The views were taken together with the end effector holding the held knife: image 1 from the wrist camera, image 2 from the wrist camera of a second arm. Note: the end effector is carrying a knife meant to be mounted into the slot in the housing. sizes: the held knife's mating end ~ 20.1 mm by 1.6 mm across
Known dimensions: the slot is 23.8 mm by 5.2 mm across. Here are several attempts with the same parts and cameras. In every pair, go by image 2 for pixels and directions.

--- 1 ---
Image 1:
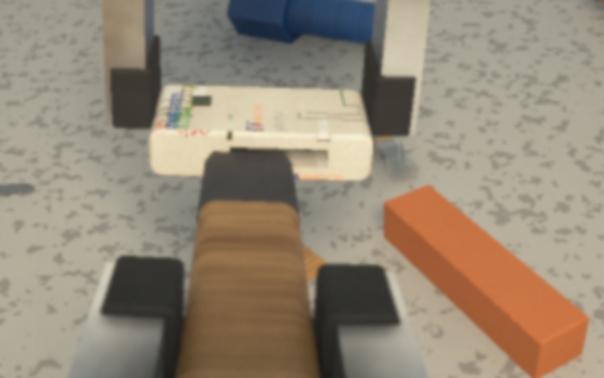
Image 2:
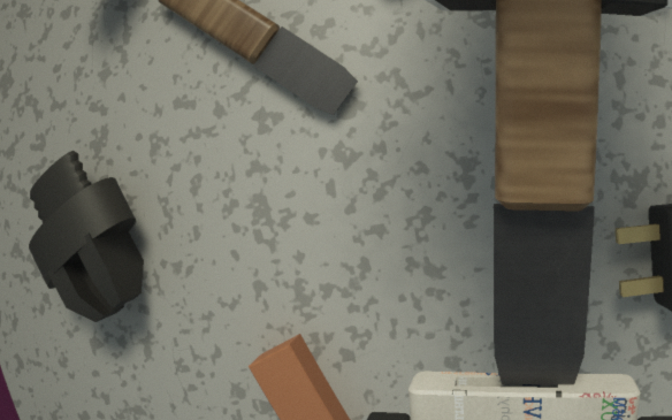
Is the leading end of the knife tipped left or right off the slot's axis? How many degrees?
0°

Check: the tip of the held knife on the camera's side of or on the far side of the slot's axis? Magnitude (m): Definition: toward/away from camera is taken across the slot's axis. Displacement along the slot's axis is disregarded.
camera's side, 0.0009 m
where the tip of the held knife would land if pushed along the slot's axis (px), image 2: (537,384)

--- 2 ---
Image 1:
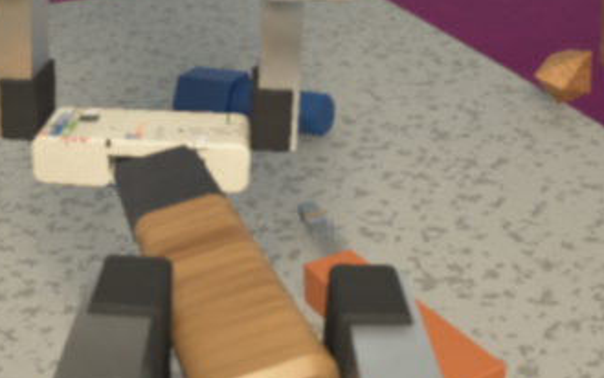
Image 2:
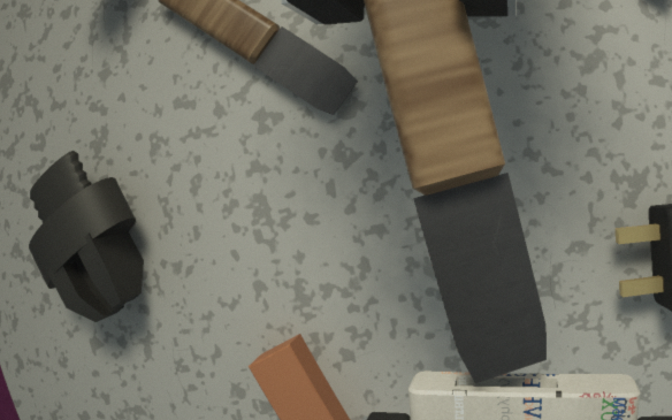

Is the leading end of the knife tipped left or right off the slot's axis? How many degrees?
right, 15°

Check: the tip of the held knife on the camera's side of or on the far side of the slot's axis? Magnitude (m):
camera's side, 0.0046 m
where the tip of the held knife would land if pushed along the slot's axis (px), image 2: (510,390)

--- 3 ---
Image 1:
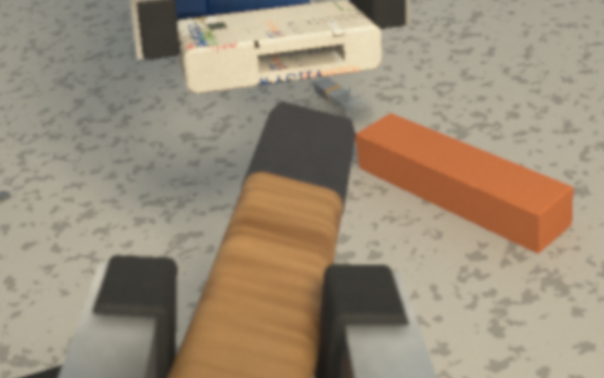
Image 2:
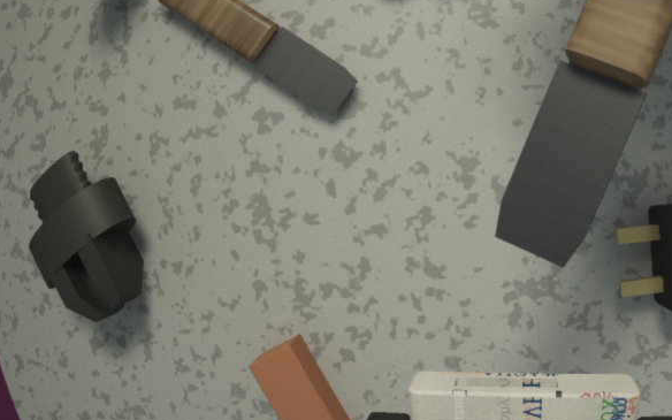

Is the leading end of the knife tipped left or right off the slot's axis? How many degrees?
left, 21°

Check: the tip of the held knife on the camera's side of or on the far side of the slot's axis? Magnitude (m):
far side, 0.0020 m
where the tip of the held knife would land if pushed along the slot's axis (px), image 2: (525,379)

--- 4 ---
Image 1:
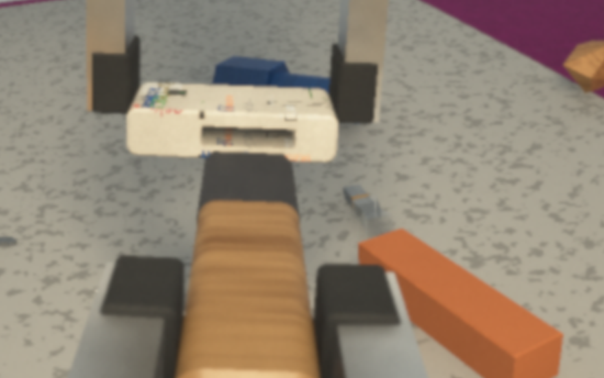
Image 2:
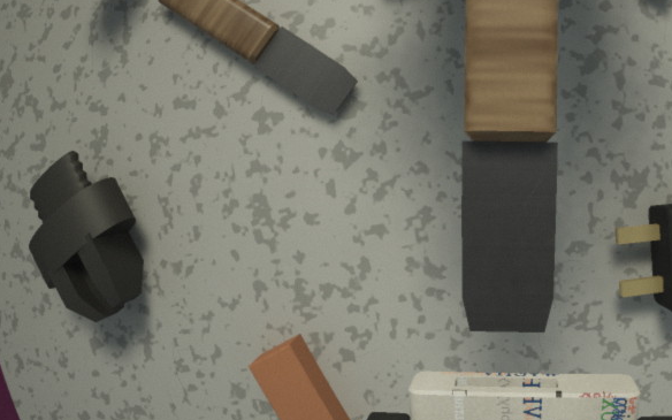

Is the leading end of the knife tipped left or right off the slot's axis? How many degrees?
0°

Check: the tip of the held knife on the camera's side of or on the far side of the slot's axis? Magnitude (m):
0.0000 m
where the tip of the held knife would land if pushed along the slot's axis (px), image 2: (506,382)

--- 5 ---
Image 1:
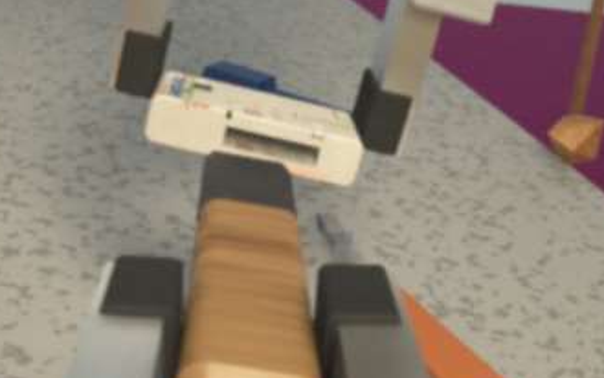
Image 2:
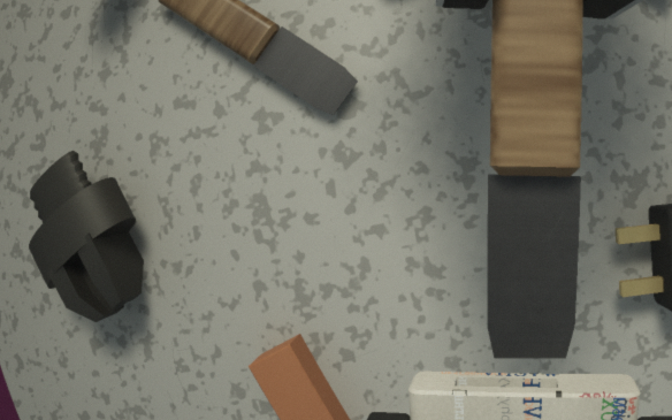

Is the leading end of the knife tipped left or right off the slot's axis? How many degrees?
0°

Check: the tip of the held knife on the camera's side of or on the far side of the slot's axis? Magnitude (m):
far side, 0.0025 m
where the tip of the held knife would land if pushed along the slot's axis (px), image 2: (529,378)

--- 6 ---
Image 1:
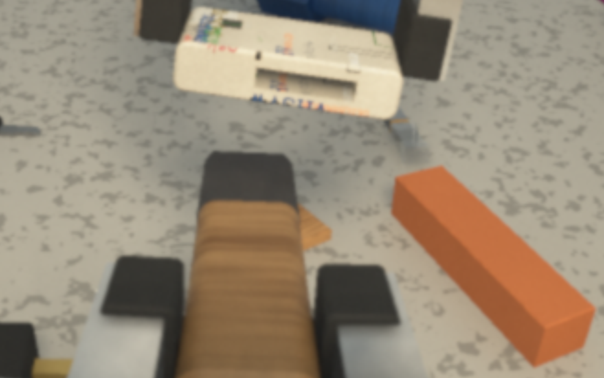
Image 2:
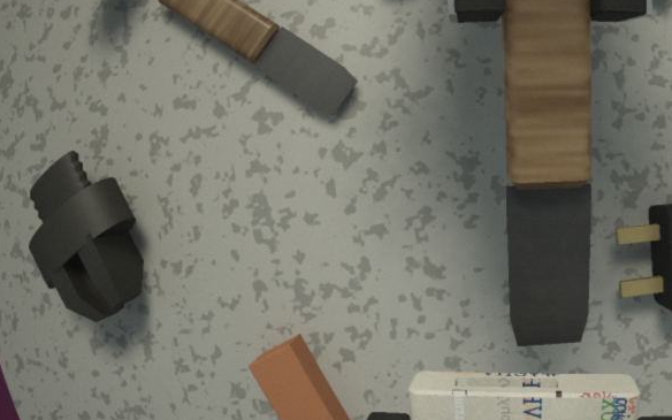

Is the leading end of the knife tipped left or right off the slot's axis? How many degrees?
right, 2°

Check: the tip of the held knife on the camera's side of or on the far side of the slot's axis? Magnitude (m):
far side, 0.0187 m
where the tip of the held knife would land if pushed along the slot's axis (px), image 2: (548,355)
